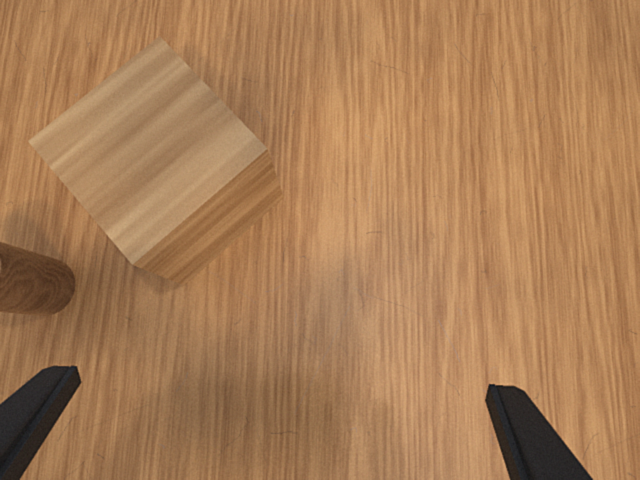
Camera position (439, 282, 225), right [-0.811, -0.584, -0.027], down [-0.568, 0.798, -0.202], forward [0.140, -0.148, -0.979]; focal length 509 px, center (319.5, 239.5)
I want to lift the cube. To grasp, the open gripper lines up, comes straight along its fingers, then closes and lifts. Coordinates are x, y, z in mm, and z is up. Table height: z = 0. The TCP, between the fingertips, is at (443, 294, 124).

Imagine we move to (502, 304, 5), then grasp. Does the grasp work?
No.

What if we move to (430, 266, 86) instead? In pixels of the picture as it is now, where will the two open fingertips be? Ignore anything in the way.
(248, 309) and (539, 321)

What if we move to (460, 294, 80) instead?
(112, 329) and (387, 340)

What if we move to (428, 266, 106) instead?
(244, 310) and (584, 323)
